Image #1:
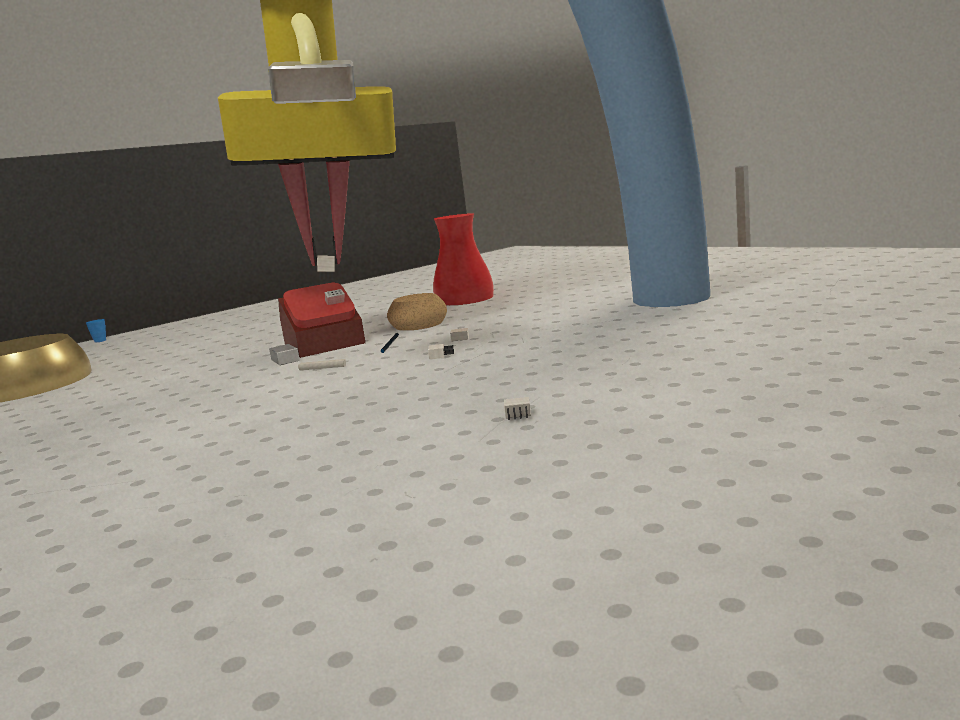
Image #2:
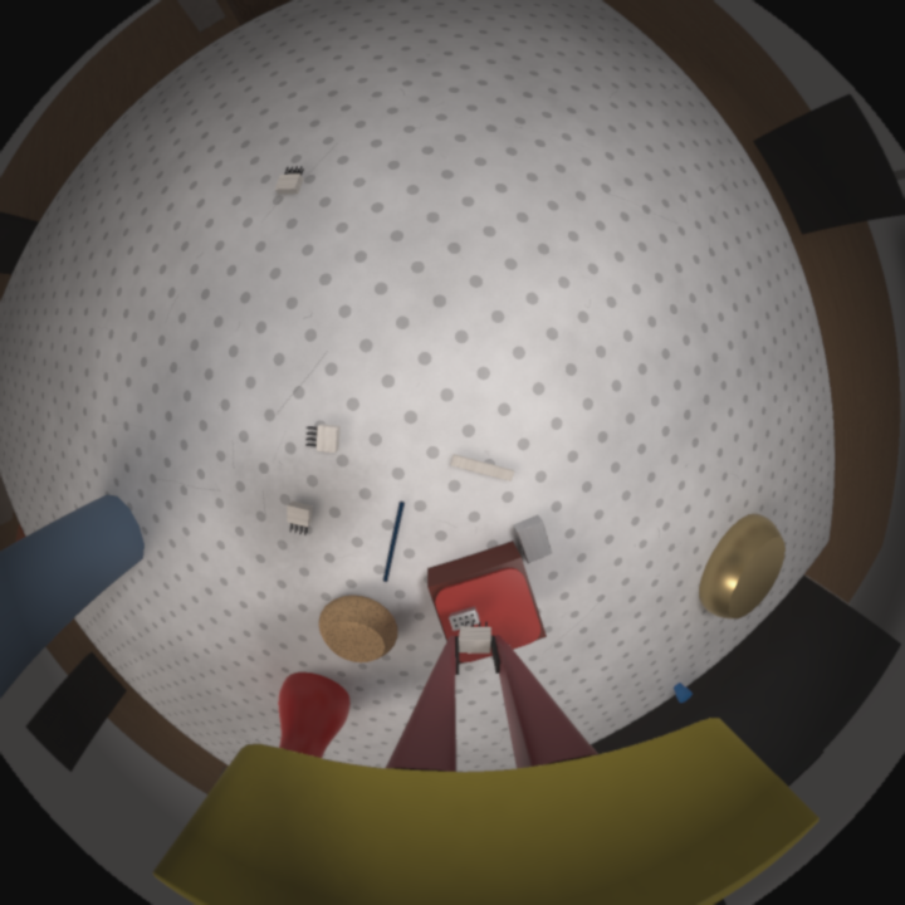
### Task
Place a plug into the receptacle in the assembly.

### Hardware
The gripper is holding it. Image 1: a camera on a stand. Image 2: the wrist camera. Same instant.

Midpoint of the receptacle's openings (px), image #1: (334, 292)
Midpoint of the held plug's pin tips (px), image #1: (326, 278)
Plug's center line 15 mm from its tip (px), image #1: (326, 262)
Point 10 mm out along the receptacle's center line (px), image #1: (334, 283)
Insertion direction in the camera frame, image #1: [-0.09, 0.78, 0.62]
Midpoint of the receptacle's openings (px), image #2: (464, 620)
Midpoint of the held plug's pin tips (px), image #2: (476, 625)
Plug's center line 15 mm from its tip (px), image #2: (475, 640)
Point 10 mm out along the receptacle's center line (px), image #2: (463, 625)
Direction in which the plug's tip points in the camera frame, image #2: [0.10, -0.06, 0.99]
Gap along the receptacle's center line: 16.7 mm
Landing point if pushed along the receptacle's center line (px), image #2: (476, 616)
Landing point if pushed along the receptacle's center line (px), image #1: (326, 294)
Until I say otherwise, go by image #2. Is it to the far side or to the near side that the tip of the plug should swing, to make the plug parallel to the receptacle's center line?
Far side
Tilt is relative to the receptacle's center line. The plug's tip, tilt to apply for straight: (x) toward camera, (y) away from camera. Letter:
y
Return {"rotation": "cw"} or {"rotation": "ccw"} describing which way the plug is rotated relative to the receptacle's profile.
{"rotation": "cw"}
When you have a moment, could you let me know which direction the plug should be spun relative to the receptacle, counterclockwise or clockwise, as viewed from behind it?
Counterclockwise
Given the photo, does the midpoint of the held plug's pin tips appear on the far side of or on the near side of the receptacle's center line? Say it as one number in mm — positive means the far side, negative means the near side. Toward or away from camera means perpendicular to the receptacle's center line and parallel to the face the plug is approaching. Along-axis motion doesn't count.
-2.7
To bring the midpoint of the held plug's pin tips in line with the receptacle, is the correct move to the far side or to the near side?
Far side
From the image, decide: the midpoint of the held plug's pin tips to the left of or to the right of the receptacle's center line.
Right
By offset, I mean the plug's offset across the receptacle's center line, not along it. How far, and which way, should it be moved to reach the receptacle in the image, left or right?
6.7 mm left
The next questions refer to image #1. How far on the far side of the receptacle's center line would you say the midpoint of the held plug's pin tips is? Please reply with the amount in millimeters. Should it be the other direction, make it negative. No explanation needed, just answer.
-2.2
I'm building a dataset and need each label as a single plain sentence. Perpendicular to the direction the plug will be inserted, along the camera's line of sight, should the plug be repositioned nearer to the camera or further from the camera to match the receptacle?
It should be repositioned further from the camera.
